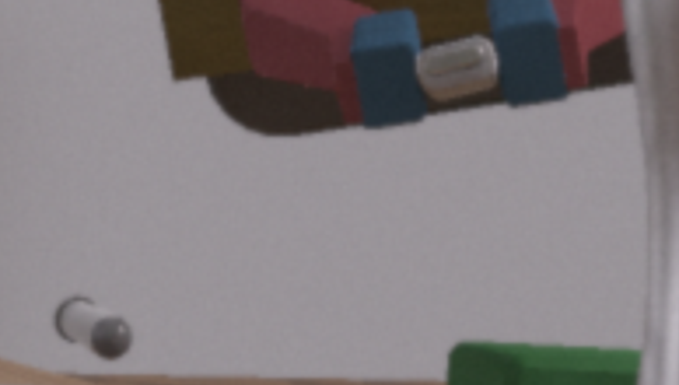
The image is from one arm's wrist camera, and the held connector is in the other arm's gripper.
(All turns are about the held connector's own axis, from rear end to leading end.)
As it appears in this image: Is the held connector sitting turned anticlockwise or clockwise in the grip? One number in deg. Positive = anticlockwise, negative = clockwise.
5
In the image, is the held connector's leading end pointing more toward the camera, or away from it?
toward
